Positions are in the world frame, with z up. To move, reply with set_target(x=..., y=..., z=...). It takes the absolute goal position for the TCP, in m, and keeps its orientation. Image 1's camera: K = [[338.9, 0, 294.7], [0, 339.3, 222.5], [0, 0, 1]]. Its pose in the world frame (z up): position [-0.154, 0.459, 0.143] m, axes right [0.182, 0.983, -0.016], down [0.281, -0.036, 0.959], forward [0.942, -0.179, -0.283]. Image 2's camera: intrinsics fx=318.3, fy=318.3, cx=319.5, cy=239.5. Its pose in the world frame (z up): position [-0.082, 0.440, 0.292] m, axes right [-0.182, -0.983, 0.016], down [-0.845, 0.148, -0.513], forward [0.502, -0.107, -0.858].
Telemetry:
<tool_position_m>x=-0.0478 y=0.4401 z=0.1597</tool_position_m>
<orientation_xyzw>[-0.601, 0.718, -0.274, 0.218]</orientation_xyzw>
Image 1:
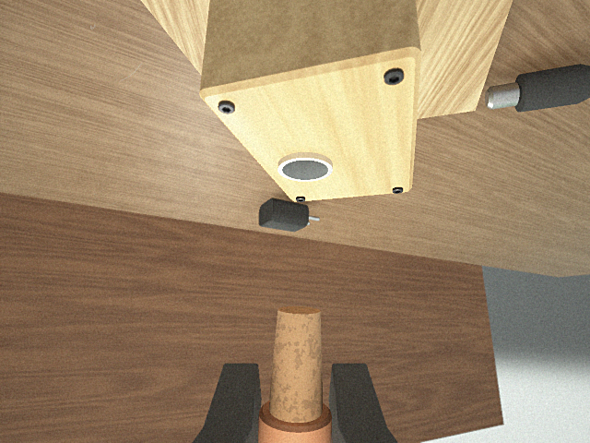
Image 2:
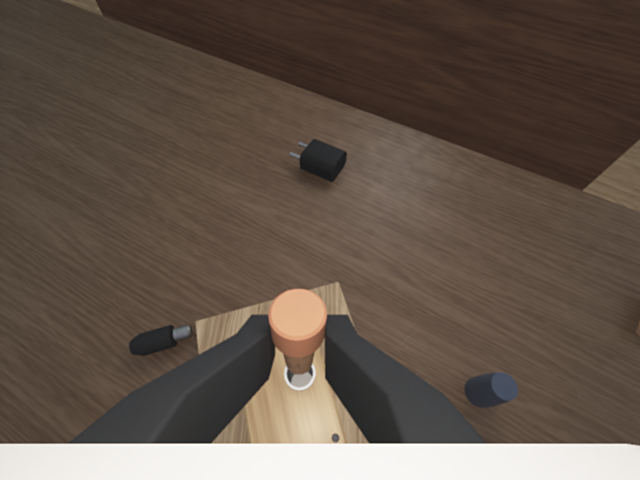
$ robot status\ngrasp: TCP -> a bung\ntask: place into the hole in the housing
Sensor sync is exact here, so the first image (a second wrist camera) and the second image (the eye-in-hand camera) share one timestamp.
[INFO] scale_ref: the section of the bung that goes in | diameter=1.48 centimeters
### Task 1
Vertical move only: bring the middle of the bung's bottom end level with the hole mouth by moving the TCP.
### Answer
set_target(x=-0.0478, y=0.4401, z=0.1150)
